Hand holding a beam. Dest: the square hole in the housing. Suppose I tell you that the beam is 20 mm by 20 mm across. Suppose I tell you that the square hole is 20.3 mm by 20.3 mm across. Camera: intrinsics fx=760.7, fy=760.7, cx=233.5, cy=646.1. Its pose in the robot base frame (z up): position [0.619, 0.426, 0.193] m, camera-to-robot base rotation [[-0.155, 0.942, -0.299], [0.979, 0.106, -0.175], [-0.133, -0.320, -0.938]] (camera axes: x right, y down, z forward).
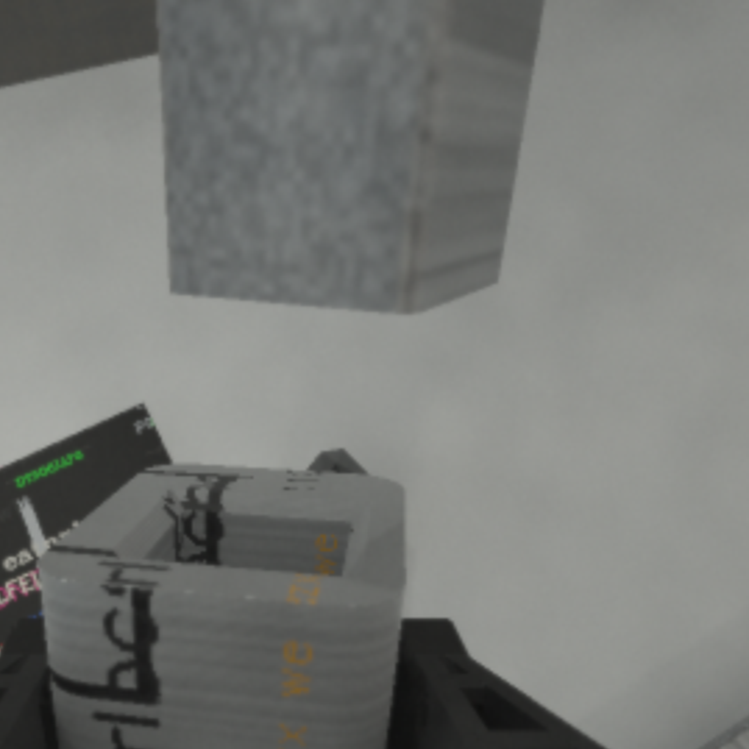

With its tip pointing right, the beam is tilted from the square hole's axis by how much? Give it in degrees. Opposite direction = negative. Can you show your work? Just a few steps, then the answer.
Tip at (339, 286)
10 mm back along its center line: (349, 134)
If it were straight, that would be at (350, 135)
The difference has a component of 1.5 px left
At about 13.89 px/mm, that's 1.5 / 13.89 = 0.1 mm
Its rear end leans asin(0.1 / 10) = 1° that way, so its tip points right
So: 1
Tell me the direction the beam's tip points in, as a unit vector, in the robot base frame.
[0.64, 0.00, -0.77]
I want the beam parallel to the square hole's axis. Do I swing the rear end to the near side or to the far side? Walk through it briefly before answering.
Tip at (339, 286)
10 mm back along its center line: (349, 134)
If it were straight, that would be at (350, 135)
The difference has a component of 1.8 px to the near side
At about 2.07 px/mm, that's 1.8 / 2.07 = 0.9 mm
Its rear end leans asin(0.9 / 10) = 5° that way, so its tip points to the far side
So: far side
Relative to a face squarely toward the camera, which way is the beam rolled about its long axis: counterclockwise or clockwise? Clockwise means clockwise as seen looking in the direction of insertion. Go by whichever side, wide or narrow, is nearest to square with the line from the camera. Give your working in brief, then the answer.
Across its tip, its midline runs from (232, 278) to (463, 296)
Square to the camera, that would run from (214, 285) to (469, 288)
So it's rolled about 25° clockwise
So: clockwise
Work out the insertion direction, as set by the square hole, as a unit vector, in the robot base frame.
[0.70, 0.00, -0.71]
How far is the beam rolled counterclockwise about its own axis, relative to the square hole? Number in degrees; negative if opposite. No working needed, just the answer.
-21
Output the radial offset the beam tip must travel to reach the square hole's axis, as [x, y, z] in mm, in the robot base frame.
[-7.1, -8.3, -7.0]
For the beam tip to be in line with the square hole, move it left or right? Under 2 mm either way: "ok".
left
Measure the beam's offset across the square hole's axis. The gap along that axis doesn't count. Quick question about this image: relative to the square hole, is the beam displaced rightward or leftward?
It's displaced rightward.
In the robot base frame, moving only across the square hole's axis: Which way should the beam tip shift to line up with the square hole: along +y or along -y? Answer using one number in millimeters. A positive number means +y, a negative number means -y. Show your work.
Move right ≈ -6.9 mm, along [-0.09, 0.99, -0.09]
Move to the far side ≈ 11.0 mm, along [-0.71, -0.13, -0.69]
y: -6.9 × 0.99 + 11.0 × -0.13 = -8.3 mm
So: -8.3
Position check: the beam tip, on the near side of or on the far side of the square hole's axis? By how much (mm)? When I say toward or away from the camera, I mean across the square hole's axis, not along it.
11.0 mm to the near side
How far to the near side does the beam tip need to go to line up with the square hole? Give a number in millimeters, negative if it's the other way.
-11.0
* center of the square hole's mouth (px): (252, 526)
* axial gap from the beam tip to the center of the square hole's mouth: 23.6 mm
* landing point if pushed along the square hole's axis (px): (320, 566)
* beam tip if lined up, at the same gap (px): (258, 280)
